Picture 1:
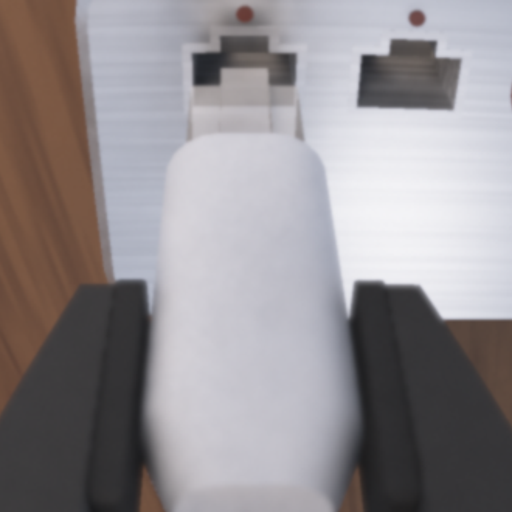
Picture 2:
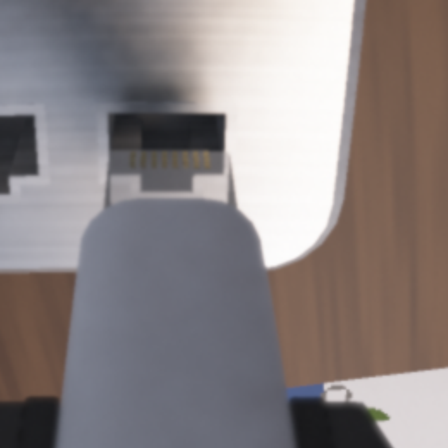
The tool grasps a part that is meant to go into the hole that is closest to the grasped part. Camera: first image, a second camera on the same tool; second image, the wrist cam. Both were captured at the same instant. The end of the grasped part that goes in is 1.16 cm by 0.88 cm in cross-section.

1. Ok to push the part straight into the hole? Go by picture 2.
Yes. It's lined up and straight, so guide it straight in.
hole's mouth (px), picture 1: [244, 79]
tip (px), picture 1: [243, 110]
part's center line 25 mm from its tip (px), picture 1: [247, 252]
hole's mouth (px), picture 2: [167, 143]
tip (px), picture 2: [169, 179]
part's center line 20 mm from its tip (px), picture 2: [171, 294]
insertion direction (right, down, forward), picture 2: [0.00, -0.68, 0.73]
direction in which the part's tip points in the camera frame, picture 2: [0.00, -0.68, 0.73]
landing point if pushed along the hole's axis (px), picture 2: [168, 145]
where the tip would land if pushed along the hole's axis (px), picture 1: [243, 78]
